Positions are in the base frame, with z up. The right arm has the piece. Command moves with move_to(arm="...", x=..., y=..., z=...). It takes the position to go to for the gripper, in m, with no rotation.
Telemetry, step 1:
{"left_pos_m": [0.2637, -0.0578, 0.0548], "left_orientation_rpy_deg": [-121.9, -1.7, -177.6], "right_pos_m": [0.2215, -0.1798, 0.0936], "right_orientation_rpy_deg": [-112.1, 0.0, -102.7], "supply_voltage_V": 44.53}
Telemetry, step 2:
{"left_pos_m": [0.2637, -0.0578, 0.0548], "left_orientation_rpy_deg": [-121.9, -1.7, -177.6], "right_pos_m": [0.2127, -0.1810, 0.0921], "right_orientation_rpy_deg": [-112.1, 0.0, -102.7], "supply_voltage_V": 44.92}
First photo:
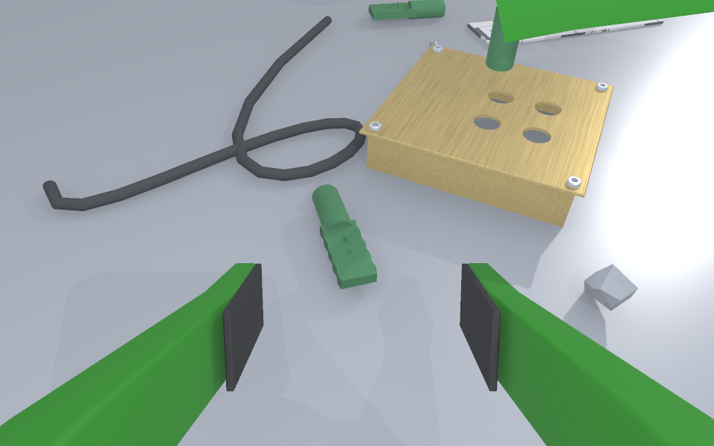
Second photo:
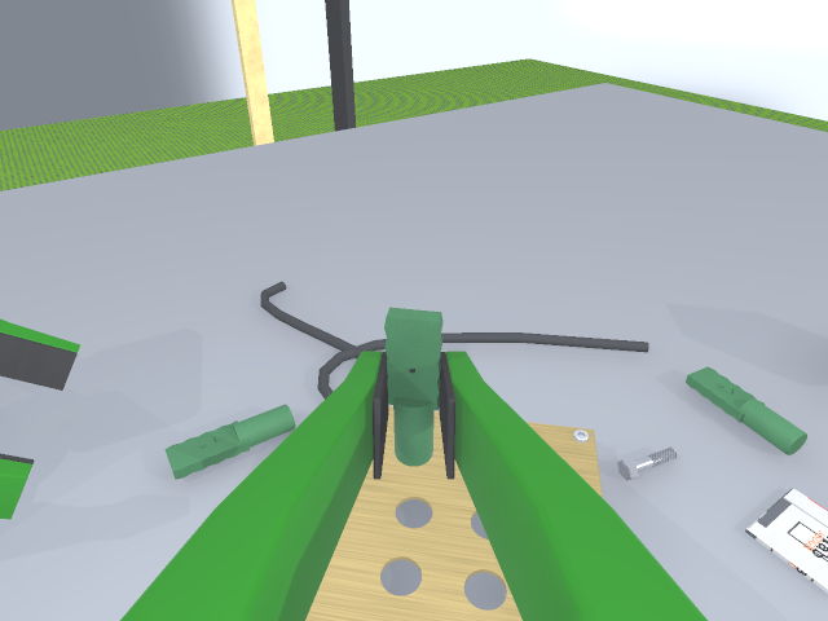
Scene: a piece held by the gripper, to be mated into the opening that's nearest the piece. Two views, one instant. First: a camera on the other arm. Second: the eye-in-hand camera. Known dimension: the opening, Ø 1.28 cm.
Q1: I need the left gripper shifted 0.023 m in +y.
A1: move_to(arm="left", x=0.2637, y=-0.0348, z=0.0548)
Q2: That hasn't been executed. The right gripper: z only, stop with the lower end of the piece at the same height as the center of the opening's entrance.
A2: move_to(arm="right", x=0.2127, y=-0.1810, z=0.0631)
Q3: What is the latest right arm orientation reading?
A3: [-112.1, 0.0, -102.7]
